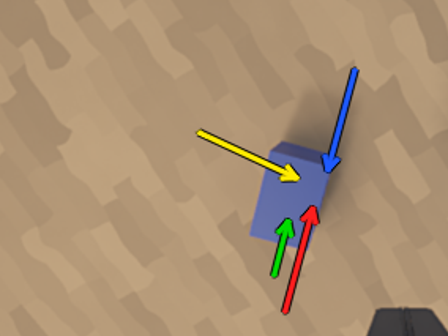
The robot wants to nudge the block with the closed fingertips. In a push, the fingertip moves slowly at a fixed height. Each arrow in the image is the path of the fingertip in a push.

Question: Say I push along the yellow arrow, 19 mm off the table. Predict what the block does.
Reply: It slides, and turns clockwise by about 45° (seen from above).
